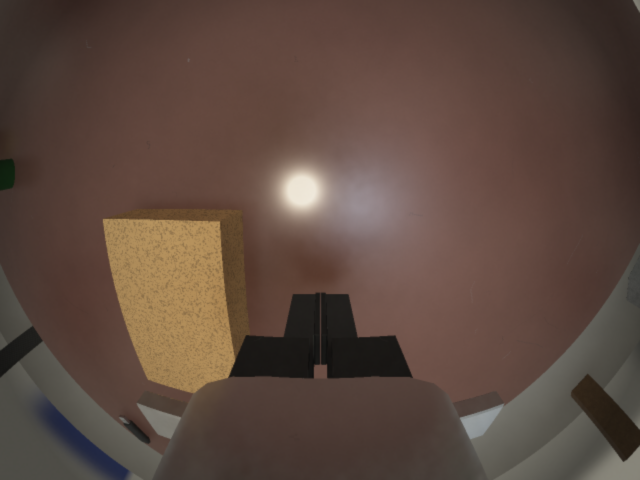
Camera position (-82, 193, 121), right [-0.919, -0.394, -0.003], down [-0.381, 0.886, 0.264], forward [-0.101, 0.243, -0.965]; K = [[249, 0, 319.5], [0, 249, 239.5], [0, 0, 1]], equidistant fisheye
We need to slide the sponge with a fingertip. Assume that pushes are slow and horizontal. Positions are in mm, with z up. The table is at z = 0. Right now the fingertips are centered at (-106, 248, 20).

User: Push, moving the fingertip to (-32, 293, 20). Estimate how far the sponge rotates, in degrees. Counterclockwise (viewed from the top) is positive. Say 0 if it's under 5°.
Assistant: 0

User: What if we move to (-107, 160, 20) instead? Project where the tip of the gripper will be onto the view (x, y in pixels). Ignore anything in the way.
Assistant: (407, 128)

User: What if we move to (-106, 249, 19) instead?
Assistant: (319, 307)
